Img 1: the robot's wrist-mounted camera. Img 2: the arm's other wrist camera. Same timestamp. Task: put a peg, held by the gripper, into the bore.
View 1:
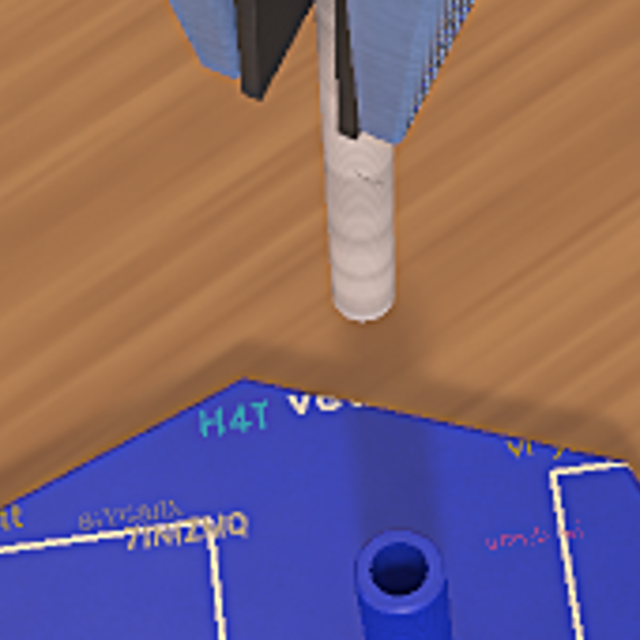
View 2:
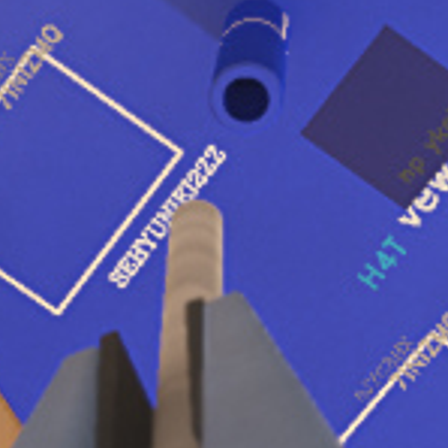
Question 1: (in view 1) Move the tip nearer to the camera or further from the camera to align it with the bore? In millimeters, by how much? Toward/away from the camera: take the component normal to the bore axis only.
Nearer, 3 mm

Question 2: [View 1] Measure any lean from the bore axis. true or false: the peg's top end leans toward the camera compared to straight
true

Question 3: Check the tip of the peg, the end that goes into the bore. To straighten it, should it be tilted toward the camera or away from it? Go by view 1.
Toward the camera

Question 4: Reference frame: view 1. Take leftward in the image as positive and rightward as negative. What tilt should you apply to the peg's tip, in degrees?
-2.8°
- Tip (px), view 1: (363, 292)
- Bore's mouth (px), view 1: (399, 569)
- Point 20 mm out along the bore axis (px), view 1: (385, 474)
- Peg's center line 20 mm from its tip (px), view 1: (358, 150)
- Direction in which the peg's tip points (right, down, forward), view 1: [0.04, 0.31, 0.95]
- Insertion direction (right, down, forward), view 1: [0.09, 0.34, 0.94]
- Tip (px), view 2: (196, 224)
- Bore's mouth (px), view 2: (246, 99)
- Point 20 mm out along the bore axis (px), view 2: (237, 156)
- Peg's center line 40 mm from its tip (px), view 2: (188, 427)
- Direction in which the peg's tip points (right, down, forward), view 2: [0.05, -0.29, 0.96]
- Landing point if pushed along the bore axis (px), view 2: (225, 82)
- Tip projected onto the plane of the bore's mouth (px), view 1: (397, 538)

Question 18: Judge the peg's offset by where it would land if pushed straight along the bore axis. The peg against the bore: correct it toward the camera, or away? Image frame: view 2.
away

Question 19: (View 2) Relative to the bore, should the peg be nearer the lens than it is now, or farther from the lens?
Farther

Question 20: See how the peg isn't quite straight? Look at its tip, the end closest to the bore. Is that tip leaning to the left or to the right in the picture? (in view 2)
Left

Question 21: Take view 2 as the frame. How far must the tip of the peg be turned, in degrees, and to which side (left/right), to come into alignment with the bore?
3.2 degrees, right
